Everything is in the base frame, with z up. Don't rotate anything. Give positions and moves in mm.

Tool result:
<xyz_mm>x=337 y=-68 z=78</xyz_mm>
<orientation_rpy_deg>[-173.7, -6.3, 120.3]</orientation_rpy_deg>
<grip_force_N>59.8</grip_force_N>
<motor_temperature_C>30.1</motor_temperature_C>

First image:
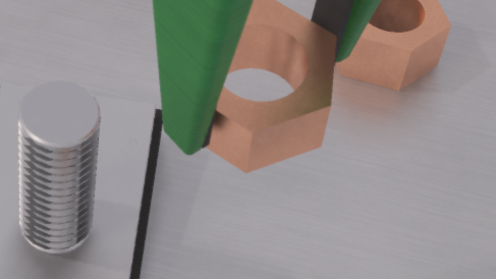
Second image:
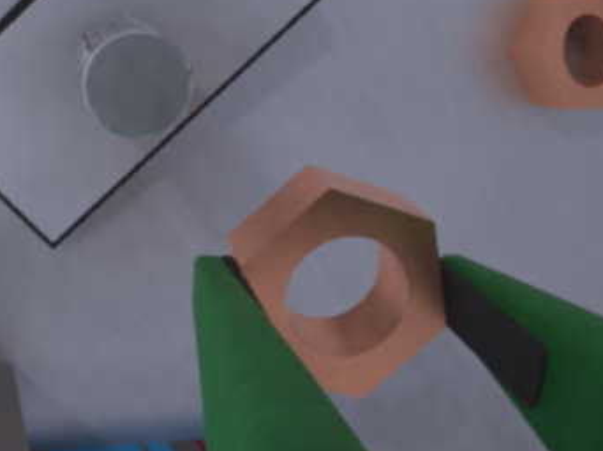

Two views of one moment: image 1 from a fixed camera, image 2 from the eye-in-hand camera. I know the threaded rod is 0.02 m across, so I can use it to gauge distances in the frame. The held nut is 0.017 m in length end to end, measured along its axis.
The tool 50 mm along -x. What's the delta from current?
x=-50 y=0 z=0
